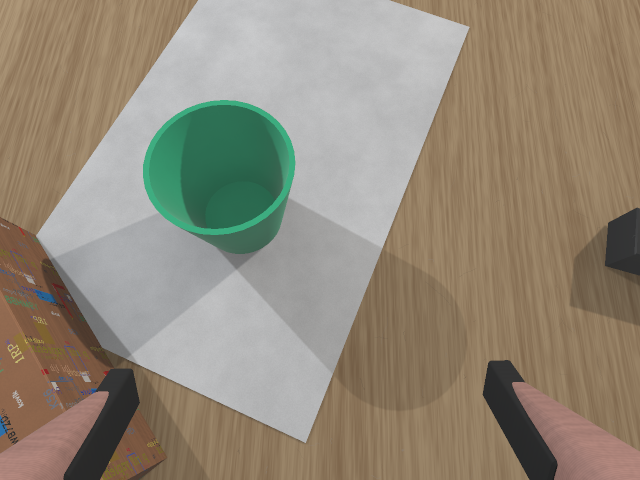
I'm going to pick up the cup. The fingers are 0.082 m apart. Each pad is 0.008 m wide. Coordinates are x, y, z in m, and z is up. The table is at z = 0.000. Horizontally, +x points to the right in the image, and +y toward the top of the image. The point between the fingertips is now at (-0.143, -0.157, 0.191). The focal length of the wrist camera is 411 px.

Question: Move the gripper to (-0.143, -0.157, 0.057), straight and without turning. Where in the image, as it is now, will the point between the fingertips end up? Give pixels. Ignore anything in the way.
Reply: (312, 379)

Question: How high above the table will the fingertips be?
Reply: 0.057 m

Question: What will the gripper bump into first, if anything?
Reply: Nothing

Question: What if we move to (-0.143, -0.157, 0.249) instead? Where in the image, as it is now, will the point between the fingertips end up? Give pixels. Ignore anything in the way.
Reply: (312, 386)

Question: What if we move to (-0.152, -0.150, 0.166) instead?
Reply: (283, 355)

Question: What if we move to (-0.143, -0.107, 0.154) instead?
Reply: (313, 233)
